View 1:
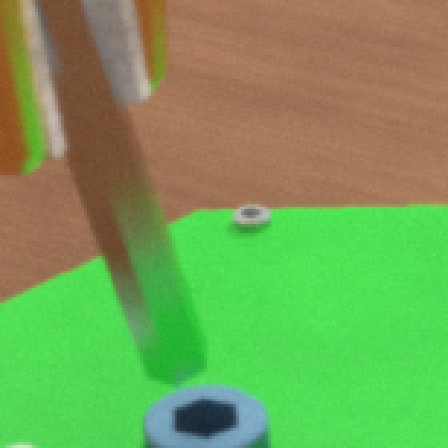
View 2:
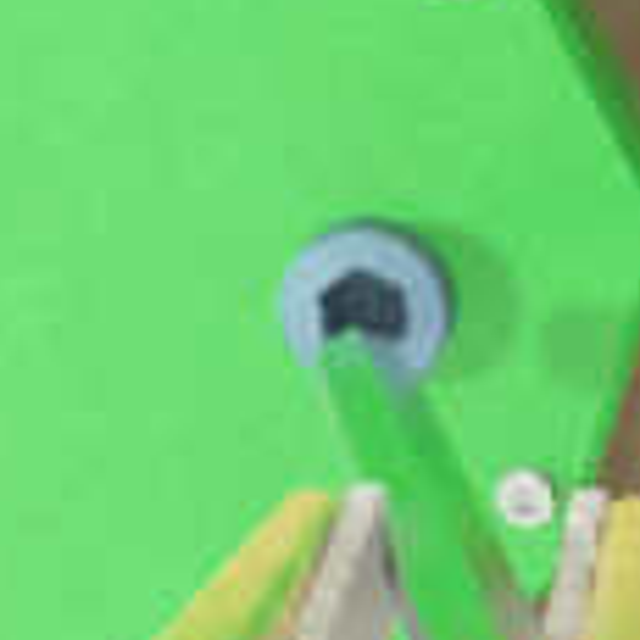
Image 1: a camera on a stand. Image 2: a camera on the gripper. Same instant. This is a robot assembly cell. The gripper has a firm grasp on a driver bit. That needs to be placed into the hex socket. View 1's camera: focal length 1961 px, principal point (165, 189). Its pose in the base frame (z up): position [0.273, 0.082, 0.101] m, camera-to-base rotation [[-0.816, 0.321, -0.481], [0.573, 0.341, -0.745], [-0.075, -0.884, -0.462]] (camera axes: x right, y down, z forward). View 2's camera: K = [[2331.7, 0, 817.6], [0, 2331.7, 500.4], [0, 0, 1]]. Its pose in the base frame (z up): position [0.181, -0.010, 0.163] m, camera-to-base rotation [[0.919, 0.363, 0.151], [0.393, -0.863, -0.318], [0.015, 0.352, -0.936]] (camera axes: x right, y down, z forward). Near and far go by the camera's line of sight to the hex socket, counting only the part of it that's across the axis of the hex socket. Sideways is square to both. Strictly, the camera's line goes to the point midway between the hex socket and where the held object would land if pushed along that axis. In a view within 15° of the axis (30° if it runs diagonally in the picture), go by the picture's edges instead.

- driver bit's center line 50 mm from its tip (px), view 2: (463, 610)
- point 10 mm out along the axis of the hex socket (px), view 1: (199, 344)
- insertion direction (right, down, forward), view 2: [-0.01, -0.35, 0.94]
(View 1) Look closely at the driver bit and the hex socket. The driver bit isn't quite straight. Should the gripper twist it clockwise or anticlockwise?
anticlockwise
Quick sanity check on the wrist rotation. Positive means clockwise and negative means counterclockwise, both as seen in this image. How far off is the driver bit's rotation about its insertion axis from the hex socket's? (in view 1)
6°
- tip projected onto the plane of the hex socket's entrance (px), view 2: (371, 345)
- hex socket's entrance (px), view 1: (204, 418)
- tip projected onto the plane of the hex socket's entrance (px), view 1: (182, 414)
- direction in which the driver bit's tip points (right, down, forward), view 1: [0.24, 0.72, 0.65]
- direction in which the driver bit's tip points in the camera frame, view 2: [-0.31, -0.35, 0.89]
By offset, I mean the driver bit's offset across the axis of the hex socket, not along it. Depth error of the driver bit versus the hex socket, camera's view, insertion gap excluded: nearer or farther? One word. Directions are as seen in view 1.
farther
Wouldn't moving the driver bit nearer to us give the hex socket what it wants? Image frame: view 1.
Yes
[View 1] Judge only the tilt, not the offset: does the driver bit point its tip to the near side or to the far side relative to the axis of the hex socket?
far side
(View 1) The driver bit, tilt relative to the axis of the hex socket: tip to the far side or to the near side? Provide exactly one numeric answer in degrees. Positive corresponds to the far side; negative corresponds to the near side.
14
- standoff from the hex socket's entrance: 6.9 mm
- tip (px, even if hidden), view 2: (357, 370)
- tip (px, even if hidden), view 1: (178, 363)
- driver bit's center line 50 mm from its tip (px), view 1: (57, 20)
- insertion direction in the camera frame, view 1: [0.07, 0.88, 0.46]
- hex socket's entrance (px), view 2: (363, 314)
